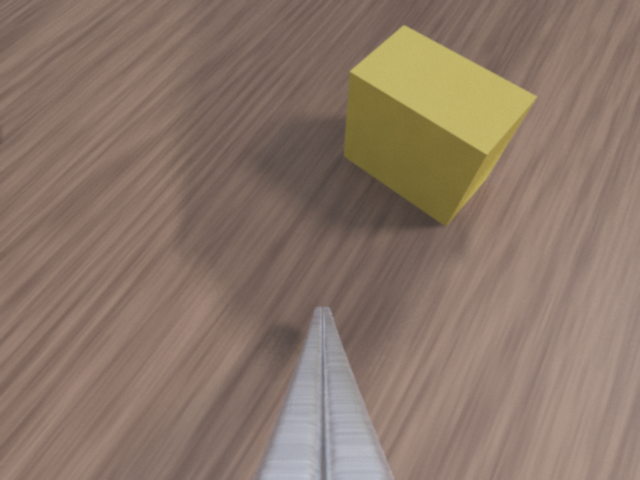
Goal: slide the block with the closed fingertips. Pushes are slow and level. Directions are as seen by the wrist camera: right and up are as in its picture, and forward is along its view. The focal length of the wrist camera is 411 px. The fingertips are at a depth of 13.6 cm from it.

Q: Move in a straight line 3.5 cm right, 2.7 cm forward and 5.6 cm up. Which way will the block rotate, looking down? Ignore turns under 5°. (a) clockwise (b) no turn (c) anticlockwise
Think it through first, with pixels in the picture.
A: The push goes from (322, 315) to (410, 161).
In the picture, it goes mostly up.
The center of mass is at (426, 130). Projected to the push's height, it's at (419, 149).
The push's line passes through the center of mass.
Pushing up, through the center of mass, slides it with almost no turn.
Answer: b

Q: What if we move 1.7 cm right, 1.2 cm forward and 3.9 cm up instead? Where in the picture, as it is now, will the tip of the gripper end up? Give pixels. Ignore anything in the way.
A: (368, 200)
